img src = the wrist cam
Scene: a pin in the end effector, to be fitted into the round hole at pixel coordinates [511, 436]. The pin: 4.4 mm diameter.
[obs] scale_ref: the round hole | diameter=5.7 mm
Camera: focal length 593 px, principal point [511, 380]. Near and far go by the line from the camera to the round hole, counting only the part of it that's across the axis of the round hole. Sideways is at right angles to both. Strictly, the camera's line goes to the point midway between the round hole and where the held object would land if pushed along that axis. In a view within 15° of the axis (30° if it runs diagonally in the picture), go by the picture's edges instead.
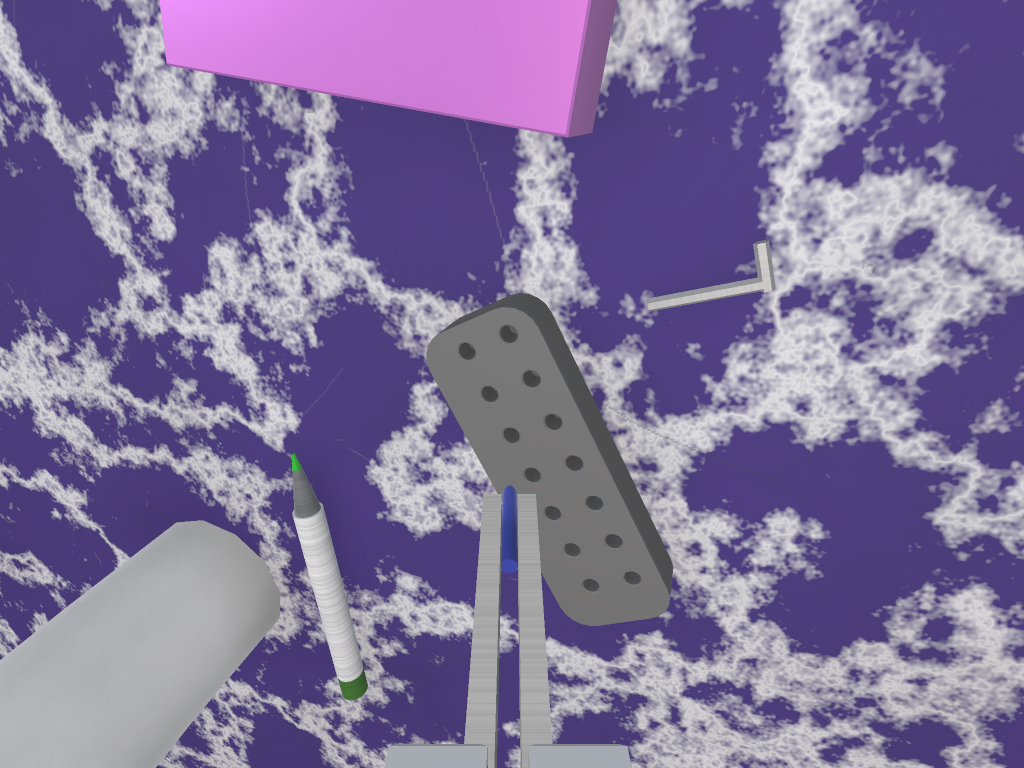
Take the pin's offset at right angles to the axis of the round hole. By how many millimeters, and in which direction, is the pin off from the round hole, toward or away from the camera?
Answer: 4.8 mm away from the camera
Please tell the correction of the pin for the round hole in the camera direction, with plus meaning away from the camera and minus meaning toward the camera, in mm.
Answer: -4.8 mm
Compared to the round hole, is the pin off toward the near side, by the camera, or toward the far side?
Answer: Toward the far side, 4.8 mm.
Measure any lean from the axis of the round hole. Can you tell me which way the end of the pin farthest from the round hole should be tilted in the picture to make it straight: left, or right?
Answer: Left
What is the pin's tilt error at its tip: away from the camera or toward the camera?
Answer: The tip is off by 10° away from the camera.
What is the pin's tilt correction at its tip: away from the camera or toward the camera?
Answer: The tip needs 10° toward the camera.
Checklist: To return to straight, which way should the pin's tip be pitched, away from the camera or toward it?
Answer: The tip should be pitched 10° toward the camera.
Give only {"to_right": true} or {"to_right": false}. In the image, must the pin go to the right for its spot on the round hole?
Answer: {"to_right": false}
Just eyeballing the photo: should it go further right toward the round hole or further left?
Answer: It should go further left.
